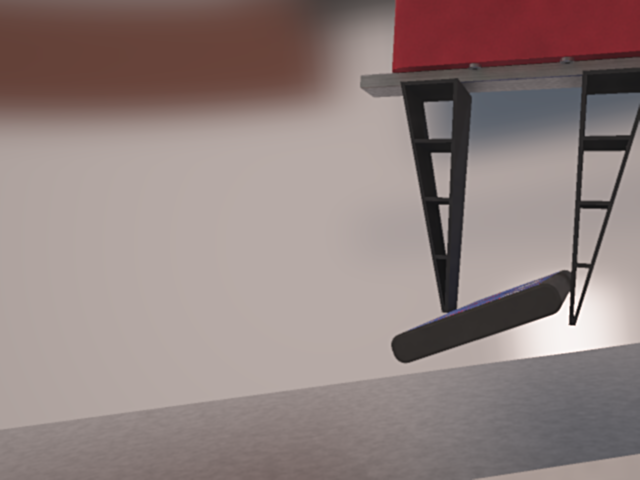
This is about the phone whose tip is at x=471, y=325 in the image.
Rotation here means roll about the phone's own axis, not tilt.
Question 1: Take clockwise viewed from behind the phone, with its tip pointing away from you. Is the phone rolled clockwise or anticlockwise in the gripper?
clockwise
